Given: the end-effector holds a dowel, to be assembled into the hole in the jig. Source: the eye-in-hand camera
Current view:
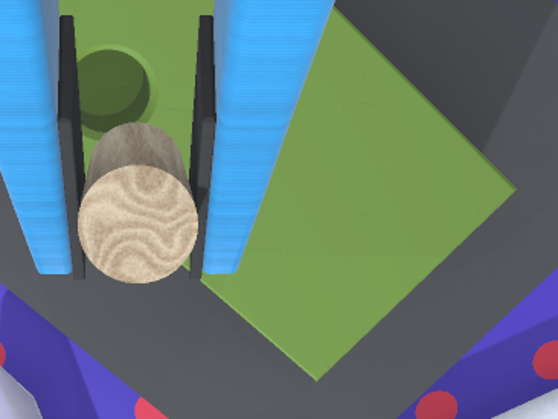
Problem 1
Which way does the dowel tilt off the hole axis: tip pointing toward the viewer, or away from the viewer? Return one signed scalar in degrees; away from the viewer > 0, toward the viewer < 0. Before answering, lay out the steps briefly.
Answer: Tip at [136, 169]
30 mm back along its center line: [137, 209]
If it were straight, that would be at [166, 256]
The difference has a component of 52.6 px toward the viewer
At about 8.87 px/mm, that's 52.6 / 8.87 = 5.9 mm
Its rear end leans asin(5.9 / 30) = 11° that way, so its tip points away from the viewer
Final answer: +11

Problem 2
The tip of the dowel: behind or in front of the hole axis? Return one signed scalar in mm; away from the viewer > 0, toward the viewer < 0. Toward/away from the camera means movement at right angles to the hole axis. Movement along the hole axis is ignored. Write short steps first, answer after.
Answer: Tip at [136, 169], hole at [108, 93]
Gap along the axis ≈ 38.8 mm
Pushed straight in, it lands at [108, 89]
Its miss has a component of 3.2 px toward the viewer
Scale that way ≈ 6.45 px/mm
Offset = 3.2 / 6.45 = 0.5 mm
Final answer: -0.5

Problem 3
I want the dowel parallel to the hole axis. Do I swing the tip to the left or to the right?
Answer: Left
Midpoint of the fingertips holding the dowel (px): [137, 234]
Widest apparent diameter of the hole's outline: 86 px
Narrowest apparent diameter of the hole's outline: 82 px
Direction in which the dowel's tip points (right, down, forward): [-0.01, -0.20, 0.98]
